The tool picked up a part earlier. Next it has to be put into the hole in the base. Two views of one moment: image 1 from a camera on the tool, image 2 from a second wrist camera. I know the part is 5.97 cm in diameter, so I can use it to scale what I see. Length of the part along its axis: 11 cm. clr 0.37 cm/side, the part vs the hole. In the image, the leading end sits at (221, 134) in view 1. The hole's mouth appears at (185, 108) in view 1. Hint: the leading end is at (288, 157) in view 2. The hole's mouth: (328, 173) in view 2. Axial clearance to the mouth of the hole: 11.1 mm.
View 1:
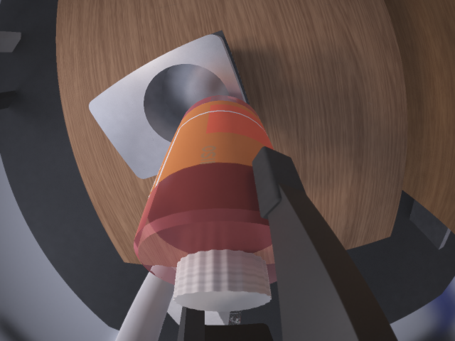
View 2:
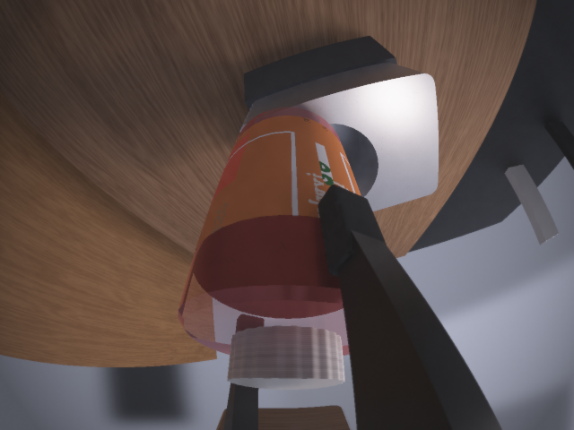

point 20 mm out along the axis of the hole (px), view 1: (180, 119)
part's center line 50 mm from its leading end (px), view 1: (221, 179)
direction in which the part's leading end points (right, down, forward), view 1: [-0.03, -0.60, 0.80]
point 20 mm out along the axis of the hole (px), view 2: (334, 191)
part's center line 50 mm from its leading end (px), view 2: (287, 221)
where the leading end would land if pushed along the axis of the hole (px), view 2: (287, 148)
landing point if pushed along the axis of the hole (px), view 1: (221, 127)

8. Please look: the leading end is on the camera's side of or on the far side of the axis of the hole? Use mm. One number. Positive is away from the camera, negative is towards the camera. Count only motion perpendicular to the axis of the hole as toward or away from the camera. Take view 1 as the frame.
+9

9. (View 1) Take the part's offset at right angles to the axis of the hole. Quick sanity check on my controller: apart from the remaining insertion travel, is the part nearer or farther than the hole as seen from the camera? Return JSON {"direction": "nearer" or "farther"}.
{"direction": "farther"}

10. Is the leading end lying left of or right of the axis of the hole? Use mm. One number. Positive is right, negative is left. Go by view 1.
+30

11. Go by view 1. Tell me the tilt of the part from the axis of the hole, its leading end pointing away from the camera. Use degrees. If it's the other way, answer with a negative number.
+3.2

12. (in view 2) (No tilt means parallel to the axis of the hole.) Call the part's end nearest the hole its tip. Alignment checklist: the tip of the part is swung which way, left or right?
right

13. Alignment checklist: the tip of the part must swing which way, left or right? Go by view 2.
left
